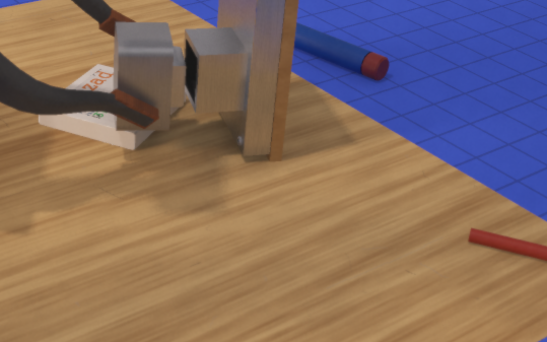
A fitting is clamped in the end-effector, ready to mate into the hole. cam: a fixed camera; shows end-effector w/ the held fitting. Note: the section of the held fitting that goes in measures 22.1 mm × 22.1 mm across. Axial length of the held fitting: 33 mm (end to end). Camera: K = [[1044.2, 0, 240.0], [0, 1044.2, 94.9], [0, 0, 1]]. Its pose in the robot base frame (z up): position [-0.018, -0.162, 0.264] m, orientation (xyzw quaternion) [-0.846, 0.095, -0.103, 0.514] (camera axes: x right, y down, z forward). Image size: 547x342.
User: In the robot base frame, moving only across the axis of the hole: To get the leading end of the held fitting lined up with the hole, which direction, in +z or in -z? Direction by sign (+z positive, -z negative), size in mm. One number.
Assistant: +2.8

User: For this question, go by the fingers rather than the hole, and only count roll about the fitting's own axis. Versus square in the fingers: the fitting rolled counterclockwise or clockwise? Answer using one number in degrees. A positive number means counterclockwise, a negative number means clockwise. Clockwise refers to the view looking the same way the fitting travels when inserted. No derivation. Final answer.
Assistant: +24.7

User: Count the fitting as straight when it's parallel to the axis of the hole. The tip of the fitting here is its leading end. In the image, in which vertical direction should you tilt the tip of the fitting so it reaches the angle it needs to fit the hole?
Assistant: Up

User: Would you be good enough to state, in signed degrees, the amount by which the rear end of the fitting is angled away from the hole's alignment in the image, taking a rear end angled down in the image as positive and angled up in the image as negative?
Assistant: -3.1°

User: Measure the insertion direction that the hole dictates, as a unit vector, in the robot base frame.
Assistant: [1.00, 0.00, 0.00]

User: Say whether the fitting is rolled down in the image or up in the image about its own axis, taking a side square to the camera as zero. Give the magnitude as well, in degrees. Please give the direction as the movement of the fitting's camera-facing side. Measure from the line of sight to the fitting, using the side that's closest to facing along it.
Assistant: down, 26.2 degrees

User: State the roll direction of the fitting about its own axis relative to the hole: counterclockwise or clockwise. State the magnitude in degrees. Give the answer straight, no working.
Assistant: clockwise, 0.1 degrees

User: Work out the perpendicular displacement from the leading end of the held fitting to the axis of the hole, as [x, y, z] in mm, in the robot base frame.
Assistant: [0.0, 0.2, 2.8]

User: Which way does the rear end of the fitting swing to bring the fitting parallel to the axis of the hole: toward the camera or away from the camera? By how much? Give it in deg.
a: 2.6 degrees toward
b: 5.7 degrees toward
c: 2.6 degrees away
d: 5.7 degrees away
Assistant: b

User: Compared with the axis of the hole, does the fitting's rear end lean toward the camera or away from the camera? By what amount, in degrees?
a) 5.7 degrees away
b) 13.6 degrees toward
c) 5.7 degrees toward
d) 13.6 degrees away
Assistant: a

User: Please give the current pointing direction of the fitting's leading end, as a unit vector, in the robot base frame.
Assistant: [0.99, -0.11, 0.00]

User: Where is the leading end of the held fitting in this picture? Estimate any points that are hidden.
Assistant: (182, 76)

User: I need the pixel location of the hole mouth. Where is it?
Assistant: (190, 70)

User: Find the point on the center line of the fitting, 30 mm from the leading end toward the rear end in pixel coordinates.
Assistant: (121, 76)

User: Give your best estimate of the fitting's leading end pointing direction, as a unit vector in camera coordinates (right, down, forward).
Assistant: [0.98, 0.00, 0.18]

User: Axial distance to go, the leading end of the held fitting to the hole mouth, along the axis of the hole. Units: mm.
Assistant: 3.8 mm

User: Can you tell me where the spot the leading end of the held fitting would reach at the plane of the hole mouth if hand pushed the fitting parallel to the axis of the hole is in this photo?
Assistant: (190, 75)

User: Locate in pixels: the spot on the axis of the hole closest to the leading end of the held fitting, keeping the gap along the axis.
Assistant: (182, 71)
